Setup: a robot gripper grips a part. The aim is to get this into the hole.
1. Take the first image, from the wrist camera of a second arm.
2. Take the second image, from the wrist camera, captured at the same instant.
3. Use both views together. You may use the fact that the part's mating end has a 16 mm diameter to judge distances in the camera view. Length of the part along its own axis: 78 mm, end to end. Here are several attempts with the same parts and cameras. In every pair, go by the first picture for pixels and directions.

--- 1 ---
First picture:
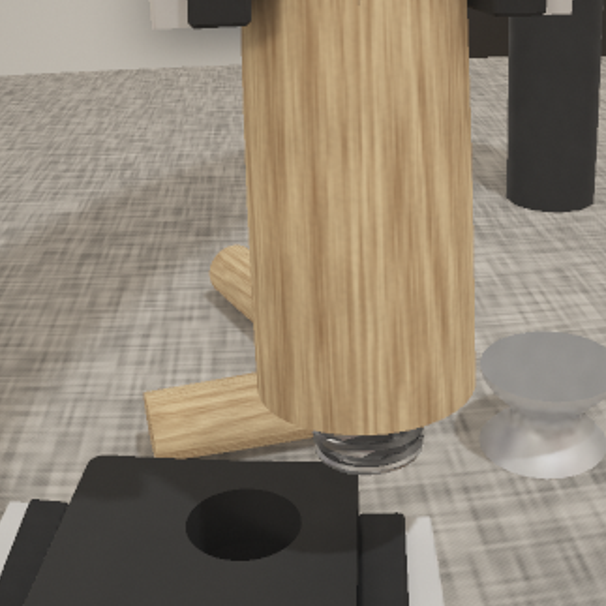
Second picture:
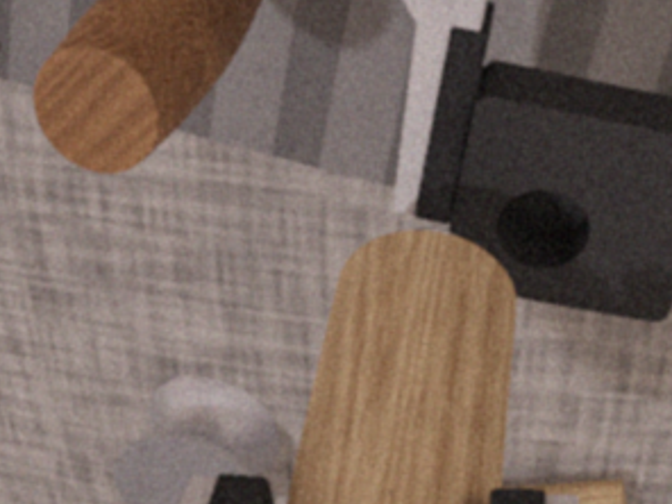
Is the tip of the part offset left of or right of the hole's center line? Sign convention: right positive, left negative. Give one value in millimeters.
18.8

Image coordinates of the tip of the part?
[368, 448]

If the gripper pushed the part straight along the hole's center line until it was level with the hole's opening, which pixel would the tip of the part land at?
[369, 507]

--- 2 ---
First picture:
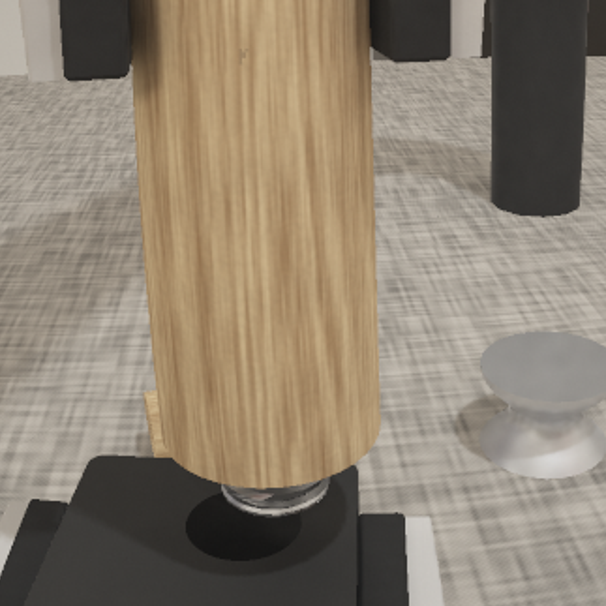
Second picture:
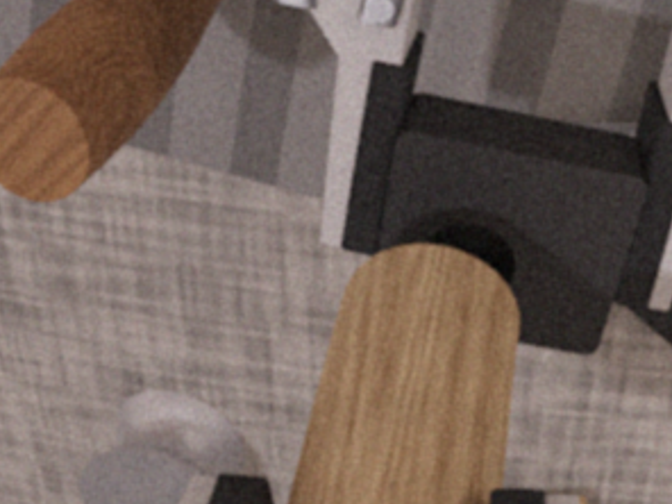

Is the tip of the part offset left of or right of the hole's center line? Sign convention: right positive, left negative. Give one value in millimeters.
5.1

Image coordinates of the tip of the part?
[275, 485]

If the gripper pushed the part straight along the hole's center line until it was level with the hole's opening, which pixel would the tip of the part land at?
[278, 521]

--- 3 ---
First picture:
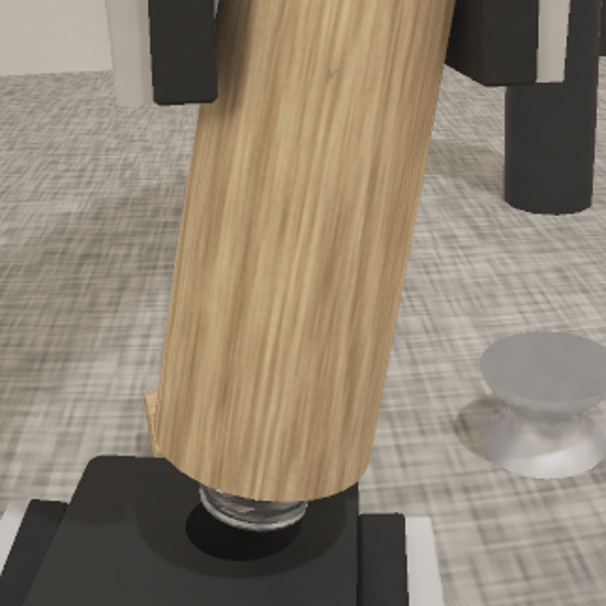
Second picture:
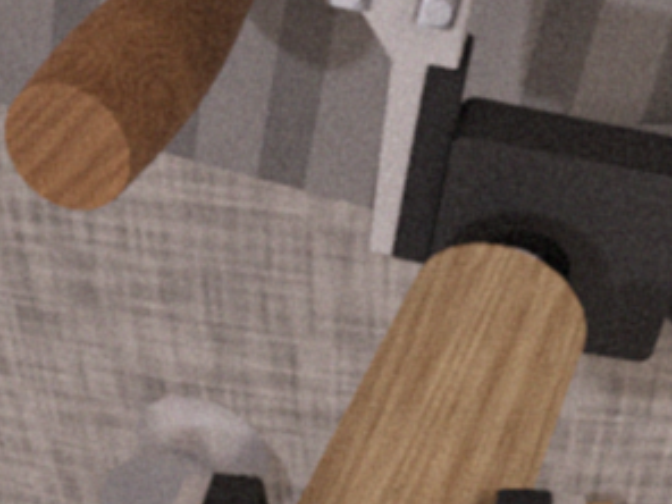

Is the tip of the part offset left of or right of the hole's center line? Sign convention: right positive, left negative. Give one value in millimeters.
1.7

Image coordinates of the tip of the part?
[252, 501]

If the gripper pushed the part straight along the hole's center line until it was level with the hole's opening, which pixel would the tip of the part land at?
[255, 525]

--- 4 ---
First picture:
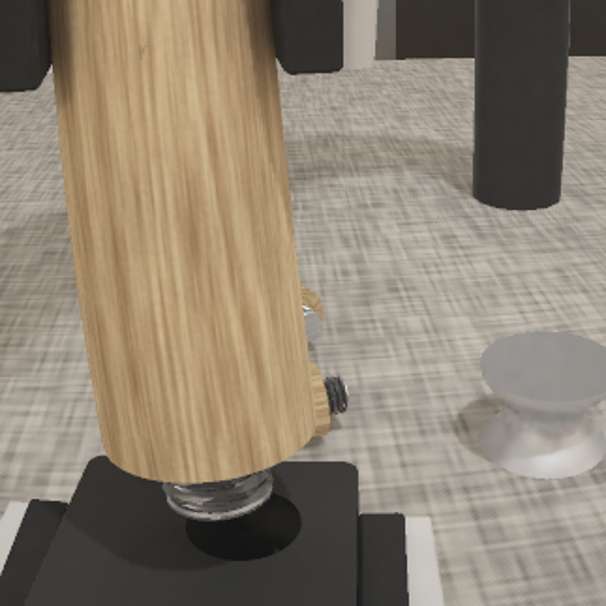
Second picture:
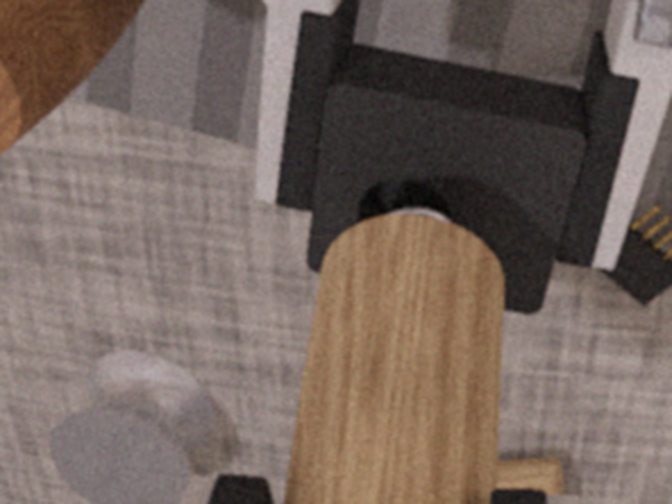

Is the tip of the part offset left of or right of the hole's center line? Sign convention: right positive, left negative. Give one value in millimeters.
-2.9

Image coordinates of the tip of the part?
[219, 494]

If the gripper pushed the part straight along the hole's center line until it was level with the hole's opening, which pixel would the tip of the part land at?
[223, 522]

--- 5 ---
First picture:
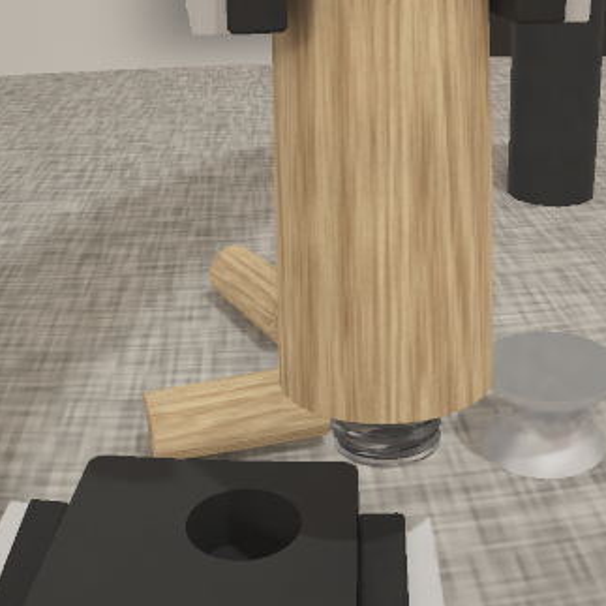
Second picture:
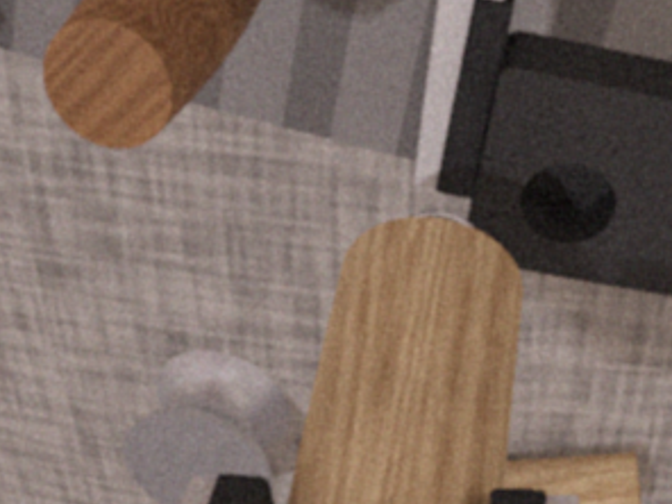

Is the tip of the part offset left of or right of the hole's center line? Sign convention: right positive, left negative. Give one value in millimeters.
21.6

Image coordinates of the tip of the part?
[387, 443]

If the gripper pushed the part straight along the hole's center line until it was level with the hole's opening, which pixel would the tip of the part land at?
[387, 497]

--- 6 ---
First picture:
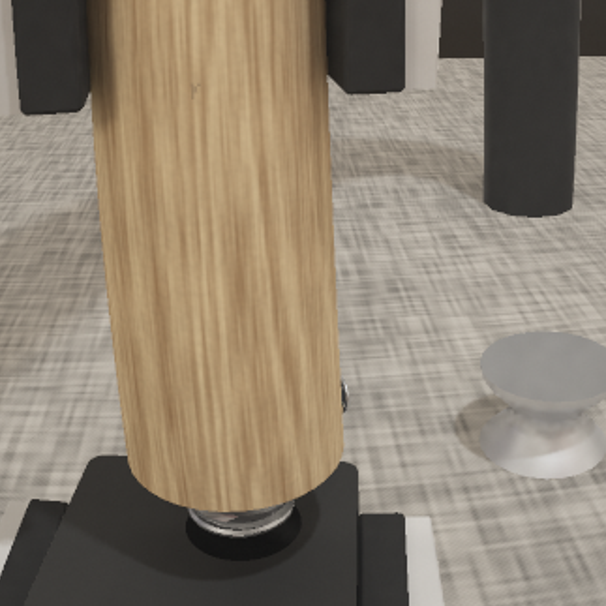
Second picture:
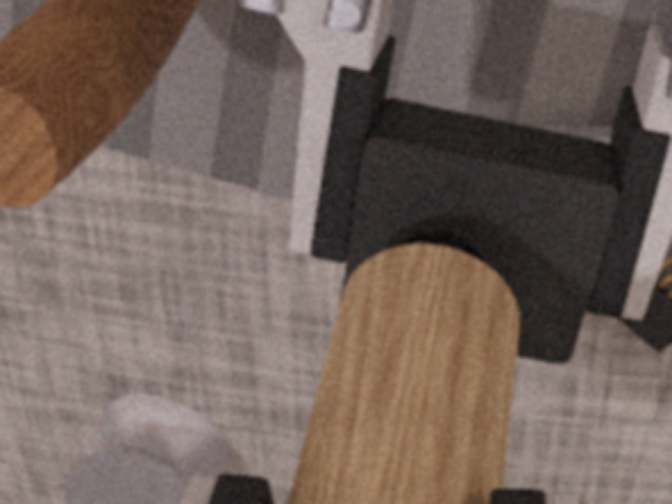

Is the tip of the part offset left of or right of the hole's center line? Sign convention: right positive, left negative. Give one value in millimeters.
0.0

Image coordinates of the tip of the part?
[241, 505]

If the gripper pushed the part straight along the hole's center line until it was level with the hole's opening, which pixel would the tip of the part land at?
[243, 523]
